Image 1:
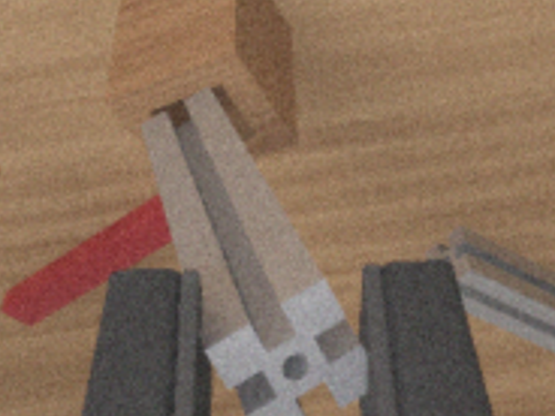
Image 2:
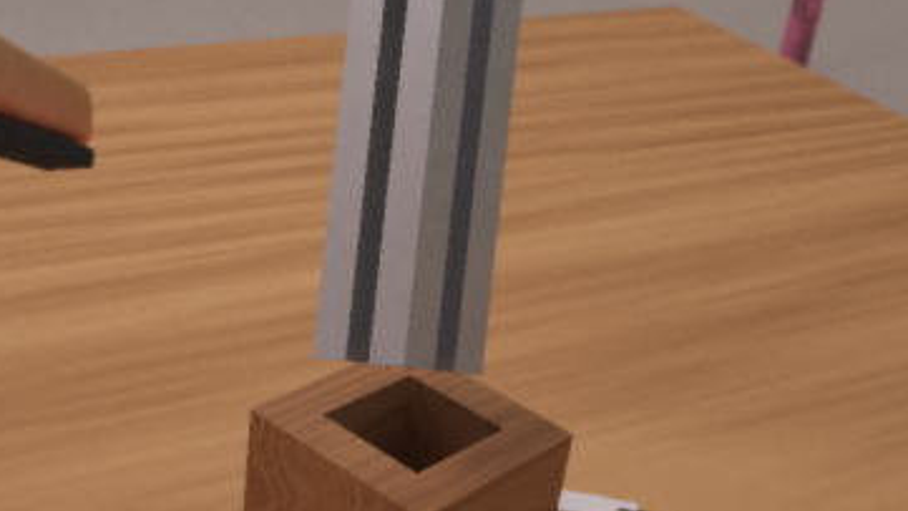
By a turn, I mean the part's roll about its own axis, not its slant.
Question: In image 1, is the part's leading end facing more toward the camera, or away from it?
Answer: Away
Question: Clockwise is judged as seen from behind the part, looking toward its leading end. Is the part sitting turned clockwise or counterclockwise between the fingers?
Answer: Counterclockwise
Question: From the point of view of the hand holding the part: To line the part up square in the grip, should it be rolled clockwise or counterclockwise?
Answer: Clockwise
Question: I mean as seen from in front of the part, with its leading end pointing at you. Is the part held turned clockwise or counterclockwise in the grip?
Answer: Clockwise
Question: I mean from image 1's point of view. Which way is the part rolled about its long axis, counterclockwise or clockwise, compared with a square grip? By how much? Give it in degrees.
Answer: 26 degrees counterclockwise
